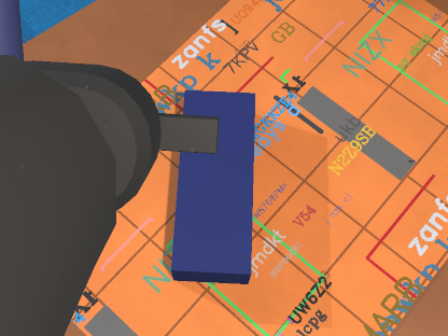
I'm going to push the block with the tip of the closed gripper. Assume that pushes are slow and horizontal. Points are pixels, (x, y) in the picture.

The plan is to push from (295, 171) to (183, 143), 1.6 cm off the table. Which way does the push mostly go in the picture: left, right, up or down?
left

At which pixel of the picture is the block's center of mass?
(215, 184)

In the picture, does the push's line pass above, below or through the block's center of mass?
Above it

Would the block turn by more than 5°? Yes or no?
Yes
